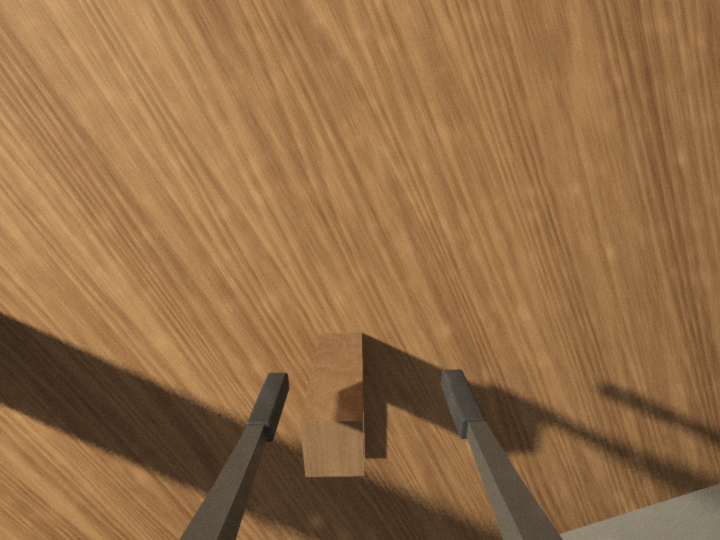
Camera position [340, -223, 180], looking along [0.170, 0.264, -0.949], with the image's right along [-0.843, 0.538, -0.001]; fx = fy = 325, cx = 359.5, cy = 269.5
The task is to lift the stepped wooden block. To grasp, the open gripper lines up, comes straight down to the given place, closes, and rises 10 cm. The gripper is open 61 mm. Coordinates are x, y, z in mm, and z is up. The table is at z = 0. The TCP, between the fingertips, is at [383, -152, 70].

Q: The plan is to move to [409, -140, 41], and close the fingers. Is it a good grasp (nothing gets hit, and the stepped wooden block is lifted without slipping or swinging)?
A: Yes

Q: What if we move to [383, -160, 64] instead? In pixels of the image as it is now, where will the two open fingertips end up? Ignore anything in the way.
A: [280, 357] and [428, 354]

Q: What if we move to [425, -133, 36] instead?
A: [259, 401] and [373, 399]

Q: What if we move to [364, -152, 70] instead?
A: [327, 359] and [483, 356]
